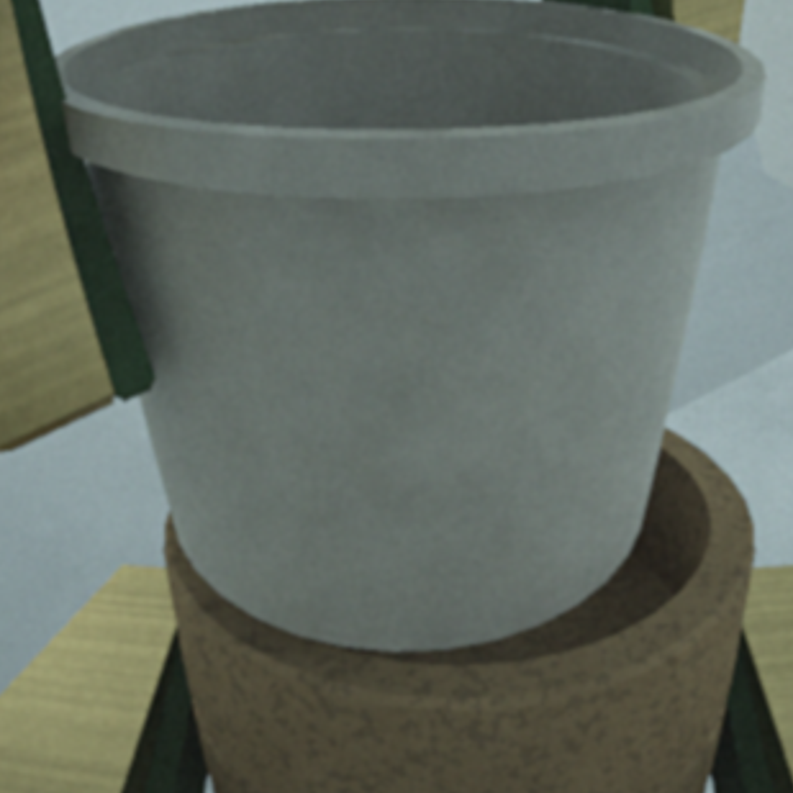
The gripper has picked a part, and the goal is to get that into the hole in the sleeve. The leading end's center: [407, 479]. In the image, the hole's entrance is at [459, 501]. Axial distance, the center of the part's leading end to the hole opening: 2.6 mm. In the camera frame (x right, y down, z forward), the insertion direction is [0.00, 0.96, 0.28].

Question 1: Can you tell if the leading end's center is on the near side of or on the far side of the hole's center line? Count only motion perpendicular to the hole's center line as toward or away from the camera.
Near side
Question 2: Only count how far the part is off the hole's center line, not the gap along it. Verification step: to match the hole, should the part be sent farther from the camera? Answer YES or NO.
YES
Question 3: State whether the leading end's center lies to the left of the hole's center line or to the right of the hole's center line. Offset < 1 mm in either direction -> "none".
Left
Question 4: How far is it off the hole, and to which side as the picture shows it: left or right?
3.1 mm to the left
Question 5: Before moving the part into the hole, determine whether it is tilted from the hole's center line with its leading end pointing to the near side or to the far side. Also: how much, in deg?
7° to the far side
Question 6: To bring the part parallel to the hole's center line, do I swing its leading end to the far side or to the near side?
Near side
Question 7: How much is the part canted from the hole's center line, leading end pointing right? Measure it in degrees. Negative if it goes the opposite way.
-1
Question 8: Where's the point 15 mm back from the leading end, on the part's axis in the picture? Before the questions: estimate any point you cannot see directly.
[403, 245]
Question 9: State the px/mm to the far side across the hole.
8.3
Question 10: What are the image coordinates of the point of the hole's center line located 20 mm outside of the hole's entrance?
[459, 184]
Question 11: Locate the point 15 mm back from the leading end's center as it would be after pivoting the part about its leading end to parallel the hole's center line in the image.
[401, 234]
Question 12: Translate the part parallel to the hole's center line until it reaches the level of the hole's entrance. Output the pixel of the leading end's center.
[408, 516]
